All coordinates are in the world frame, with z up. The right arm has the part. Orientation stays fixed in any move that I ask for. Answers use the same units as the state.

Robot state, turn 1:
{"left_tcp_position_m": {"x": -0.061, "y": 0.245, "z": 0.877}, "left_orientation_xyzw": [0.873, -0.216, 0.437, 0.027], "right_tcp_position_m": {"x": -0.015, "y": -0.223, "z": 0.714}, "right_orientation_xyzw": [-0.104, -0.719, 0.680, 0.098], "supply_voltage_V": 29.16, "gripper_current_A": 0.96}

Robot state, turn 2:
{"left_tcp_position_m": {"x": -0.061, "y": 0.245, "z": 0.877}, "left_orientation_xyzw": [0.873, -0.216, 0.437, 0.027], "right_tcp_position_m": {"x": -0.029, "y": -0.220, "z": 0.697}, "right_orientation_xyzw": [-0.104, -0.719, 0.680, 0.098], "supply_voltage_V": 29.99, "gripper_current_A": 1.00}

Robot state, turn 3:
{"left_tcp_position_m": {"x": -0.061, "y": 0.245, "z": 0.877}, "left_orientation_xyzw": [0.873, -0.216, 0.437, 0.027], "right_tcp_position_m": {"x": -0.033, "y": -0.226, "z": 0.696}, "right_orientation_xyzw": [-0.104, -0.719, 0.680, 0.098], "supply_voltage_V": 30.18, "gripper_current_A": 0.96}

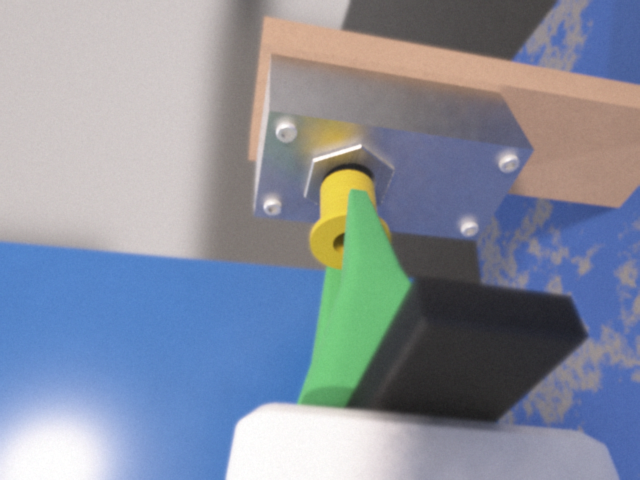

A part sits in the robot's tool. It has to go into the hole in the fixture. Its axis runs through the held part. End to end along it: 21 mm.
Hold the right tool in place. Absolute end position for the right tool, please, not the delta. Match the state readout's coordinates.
{"x": -0.033, "y": -0.226, "z": 0.696}
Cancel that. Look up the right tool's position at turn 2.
{"x": -0.029, "y": -0.220, "z": 0.697}
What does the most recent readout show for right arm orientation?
[-0.104, -0.719, 0.680, 0.098]
